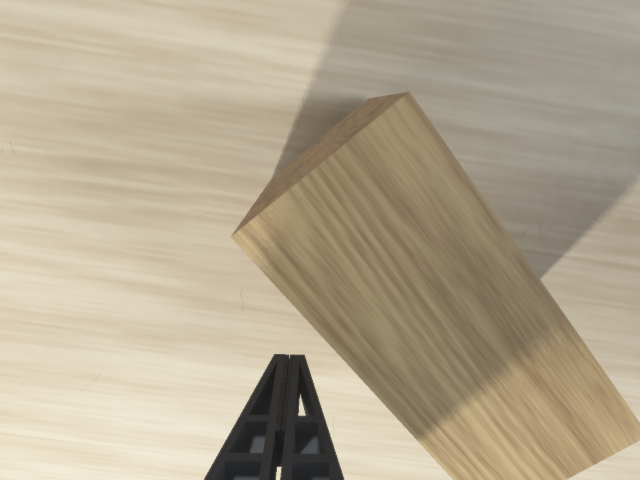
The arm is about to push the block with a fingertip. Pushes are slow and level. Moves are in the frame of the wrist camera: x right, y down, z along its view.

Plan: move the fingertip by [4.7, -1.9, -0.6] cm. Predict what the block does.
It slides, and turns counterclockwise by about 30° (seen from above).

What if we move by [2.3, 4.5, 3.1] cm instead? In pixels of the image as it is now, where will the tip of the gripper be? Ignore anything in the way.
[350, 454]

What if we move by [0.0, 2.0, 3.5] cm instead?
[295, 392]

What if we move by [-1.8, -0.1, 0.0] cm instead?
[236, 368]

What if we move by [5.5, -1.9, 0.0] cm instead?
[453, 313]

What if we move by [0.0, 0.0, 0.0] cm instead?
[289, 370]

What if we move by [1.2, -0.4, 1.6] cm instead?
[323, 347]
